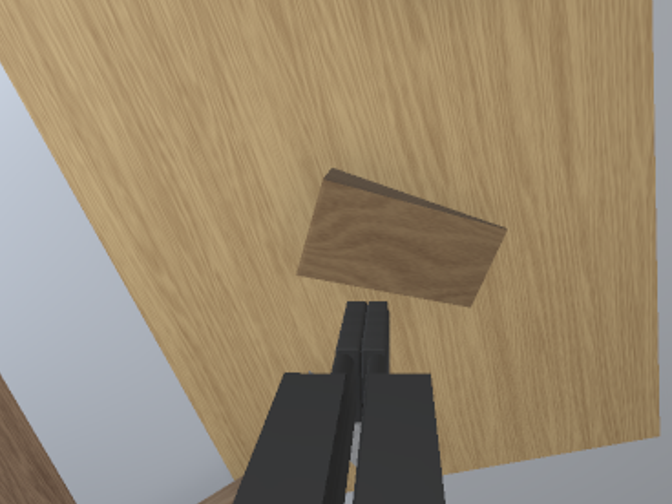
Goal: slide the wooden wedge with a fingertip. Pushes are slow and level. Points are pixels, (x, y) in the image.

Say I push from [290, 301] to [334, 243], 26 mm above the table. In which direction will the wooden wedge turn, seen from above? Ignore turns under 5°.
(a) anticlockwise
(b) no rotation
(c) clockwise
c
